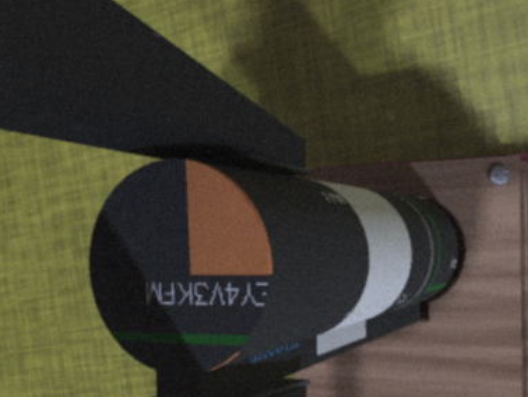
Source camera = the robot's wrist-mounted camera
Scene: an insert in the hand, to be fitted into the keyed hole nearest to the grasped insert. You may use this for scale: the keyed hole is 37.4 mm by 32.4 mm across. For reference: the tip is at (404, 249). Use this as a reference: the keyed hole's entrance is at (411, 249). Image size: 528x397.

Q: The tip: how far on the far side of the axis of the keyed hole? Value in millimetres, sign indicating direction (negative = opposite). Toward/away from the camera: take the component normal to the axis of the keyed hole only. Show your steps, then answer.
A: Tip at (404, 249), keyed hole at (411, 249)
Gap along the axis ≈ 6.7 mm
Pushed straight in, it lands at (412, 249)
Its miss has a component of 0.5 px towards the camera
Scale that way ≈ 3.16 px/mm
Offset = 0.5 / 3.16 = 0.2 mm
Answer: -0.2
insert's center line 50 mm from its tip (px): (333, 255)
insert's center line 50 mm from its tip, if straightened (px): (333, 255)
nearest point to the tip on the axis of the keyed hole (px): (404, 250)
